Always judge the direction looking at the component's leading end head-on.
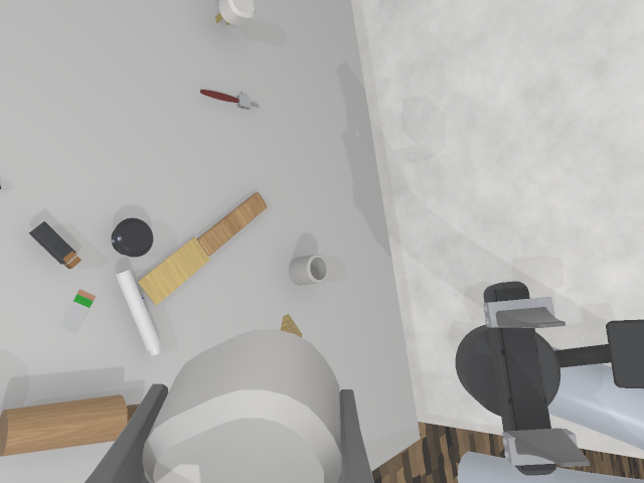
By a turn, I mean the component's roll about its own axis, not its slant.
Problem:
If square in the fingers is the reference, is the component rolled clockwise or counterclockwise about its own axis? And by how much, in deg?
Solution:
clockwise, 31 degrees
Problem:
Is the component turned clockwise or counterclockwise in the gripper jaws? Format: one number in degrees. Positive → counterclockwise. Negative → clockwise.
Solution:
-31
